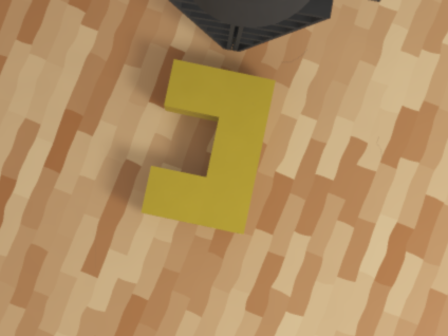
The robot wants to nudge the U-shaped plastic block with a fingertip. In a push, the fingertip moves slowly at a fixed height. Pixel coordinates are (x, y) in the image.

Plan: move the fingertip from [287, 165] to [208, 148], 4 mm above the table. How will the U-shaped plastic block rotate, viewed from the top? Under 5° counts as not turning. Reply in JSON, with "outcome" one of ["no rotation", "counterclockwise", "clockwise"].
{"outcome": "no rotation"}
